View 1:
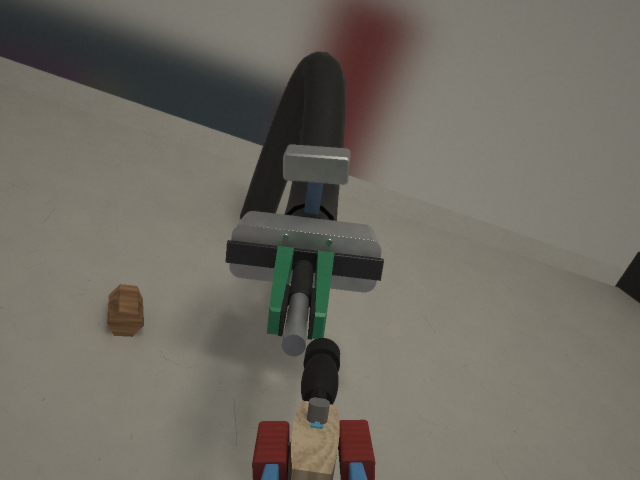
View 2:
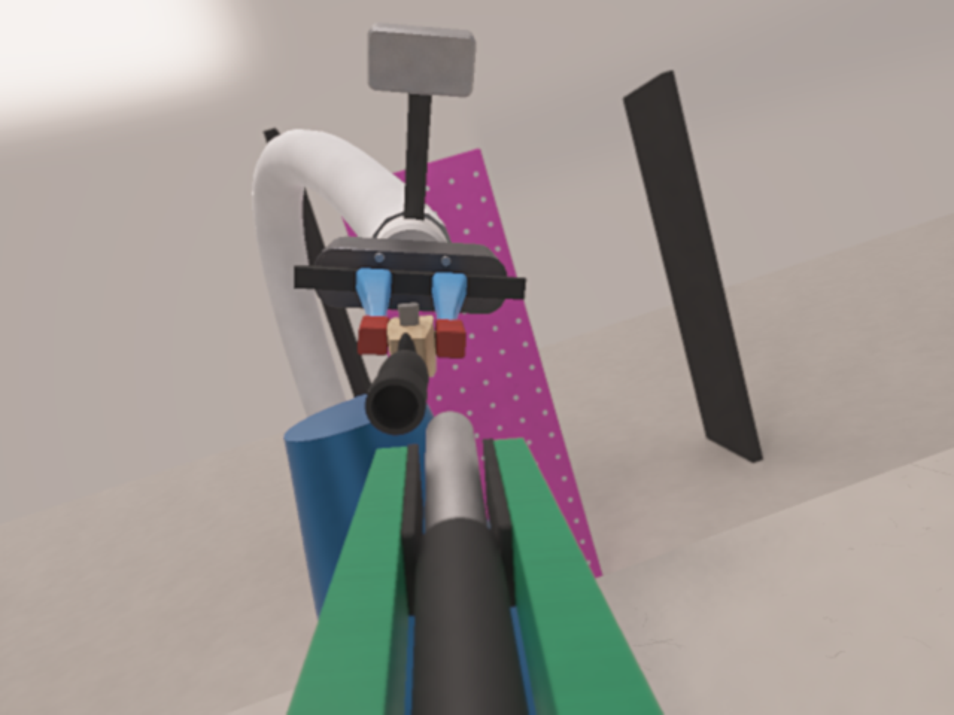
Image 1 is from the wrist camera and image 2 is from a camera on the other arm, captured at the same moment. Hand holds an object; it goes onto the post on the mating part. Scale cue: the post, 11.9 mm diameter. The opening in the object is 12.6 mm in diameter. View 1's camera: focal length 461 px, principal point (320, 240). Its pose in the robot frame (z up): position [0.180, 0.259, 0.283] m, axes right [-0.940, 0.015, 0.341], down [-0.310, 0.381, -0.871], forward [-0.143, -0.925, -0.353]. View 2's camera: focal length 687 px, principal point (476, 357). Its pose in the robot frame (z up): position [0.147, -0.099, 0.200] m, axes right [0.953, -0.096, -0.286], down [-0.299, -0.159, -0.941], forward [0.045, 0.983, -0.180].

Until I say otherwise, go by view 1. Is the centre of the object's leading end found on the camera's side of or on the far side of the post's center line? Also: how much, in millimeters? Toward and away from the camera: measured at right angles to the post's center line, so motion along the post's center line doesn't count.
Camera's side, 3 mm
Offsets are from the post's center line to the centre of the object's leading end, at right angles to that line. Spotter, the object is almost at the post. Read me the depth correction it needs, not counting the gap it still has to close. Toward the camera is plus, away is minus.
-3 mm
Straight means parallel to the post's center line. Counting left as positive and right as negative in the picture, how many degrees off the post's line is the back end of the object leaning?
3°
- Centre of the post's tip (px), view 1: (293, 345)
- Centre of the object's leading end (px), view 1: (322, 353)
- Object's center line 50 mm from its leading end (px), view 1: (315, 423)
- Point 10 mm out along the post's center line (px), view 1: (292, 355)
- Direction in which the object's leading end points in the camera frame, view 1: [0.06, -0.27, 0.96]
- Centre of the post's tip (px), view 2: (449, 434)
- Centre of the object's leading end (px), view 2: (395, 407)
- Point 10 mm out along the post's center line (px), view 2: (448, 419)
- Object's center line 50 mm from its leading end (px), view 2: (409, 356)
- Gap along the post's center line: 12 mm
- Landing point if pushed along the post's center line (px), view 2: (392, 423)
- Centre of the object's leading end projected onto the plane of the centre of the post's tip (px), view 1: (322, 341)
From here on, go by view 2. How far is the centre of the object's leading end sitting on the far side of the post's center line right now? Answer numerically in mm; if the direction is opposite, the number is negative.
-3
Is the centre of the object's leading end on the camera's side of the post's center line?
Yes
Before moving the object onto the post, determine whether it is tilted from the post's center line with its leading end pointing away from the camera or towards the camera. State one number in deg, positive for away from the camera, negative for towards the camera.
0
